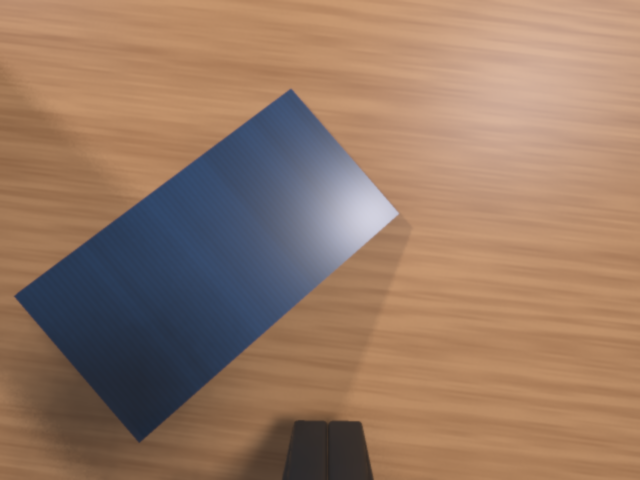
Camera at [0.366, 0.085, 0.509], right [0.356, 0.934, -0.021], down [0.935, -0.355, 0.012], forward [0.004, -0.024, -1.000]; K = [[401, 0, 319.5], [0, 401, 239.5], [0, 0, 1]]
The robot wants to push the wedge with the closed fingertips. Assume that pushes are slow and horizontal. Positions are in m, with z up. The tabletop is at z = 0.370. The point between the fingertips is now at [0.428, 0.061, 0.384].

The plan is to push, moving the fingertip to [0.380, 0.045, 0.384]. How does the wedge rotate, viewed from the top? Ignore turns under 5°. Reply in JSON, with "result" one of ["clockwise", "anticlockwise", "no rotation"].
{"result": "no rotation"}

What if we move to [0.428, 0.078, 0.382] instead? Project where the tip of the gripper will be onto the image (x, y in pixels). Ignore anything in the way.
[375, 424]
